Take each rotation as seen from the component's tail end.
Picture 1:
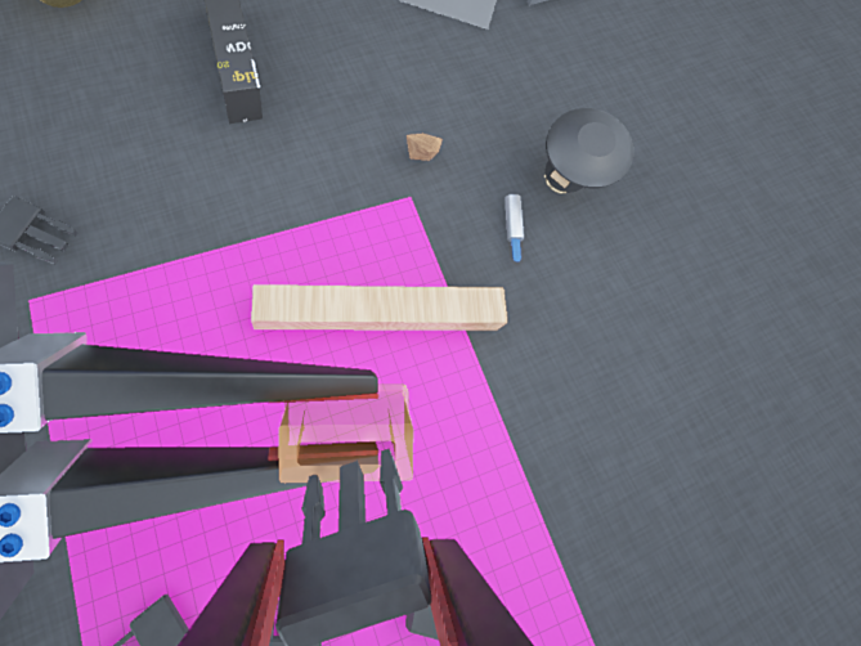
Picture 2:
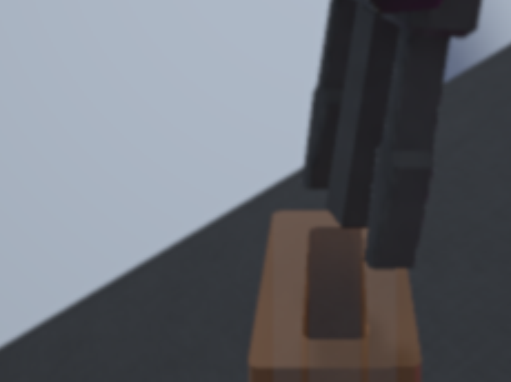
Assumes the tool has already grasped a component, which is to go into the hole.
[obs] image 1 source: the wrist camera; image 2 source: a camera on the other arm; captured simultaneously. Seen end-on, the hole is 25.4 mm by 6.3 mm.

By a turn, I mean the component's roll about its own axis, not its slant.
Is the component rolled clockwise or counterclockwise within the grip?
Counterclockwise
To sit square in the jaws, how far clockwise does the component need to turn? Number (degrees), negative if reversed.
+21
